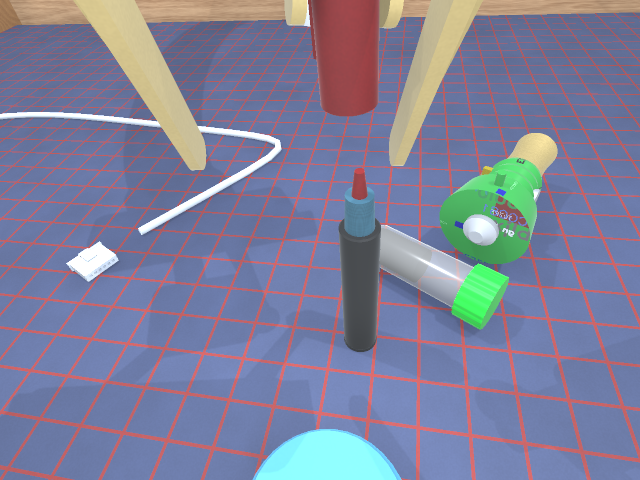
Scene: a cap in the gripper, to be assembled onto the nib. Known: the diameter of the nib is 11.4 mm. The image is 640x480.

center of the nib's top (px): (359, 170)
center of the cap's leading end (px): (349, 103)
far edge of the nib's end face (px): (359, 167)
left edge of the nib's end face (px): (354, 171)
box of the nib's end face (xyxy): [354, 167, 364, 173]
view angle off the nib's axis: 55°
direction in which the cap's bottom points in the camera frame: [0.09, 0.71, 0.70]
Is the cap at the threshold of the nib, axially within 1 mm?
no
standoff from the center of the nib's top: 25.7 mm
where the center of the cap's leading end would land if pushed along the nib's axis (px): (351, 178)
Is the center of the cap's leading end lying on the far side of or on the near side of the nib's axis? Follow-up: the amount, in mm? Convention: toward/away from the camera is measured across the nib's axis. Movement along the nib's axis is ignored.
4.2 mm to the near side
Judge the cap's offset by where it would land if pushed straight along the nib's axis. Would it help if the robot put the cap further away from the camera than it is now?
Yes
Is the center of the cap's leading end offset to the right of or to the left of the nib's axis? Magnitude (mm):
2.7 mm left
